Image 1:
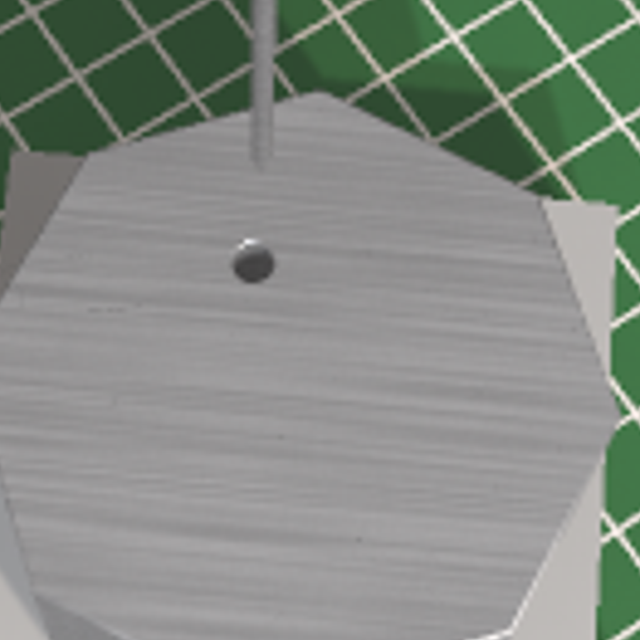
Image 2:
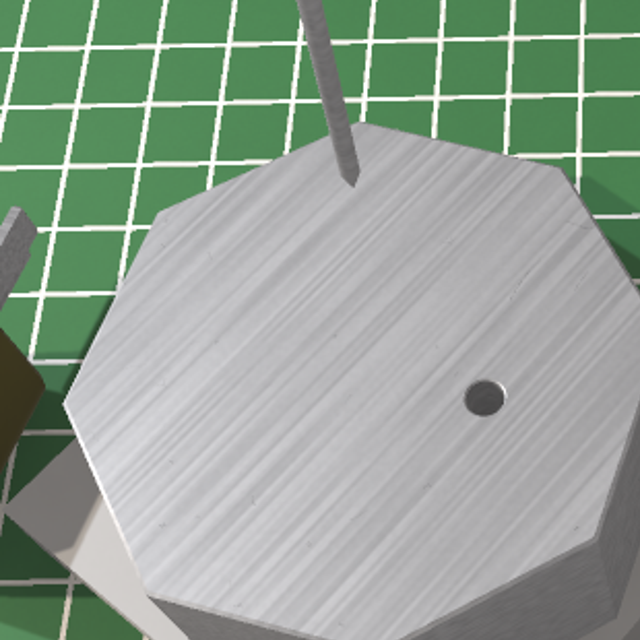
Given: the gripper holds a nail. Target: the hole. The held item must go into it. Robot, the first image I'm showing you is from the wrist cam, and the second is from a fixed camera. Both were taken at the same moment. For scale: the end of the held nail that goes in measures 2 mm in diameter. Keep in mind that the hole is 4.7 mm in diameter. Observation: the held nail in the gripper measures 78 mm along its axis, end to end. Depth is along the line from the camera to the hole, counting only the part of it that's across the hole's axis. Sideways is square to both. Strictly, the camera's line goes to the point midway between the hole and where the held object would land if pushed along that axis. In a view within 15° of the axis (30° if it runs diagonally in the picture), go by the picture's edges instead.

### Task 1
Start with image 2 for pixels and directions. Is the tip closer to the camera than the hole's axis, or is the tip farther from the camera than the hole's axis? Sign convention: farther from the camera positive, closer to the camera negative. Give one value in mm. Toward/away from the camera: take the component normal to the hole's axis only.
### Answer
6.5
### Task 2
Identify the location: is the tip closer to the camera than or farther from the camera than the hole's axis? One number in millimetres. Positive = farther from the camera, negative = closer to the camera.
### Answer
6.5
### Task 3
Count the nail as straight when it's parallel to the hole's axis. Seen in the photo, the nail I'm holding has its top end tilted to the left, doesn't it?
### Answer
No
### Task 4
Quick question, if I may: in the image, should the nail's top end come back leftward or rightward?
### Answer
It should come back 4° leftward.
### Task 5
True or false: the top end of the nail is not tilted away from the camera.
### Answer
True
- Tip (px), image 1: (261, 172)
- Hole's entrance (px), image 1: (253, 262)
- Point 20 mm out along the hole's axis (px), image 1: (253, 184)
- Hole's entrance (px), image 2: (485, 397)
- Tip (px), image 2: (353, 186)
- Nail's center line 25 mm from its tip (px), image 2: (320, 46)
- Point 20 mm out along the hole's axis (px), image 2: (458, 317)
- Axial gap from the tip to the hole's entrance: 40.4 mm
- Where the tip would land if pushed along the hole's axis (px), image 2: (425, 368)
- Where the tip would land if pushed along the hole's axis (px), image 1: (259, 332)
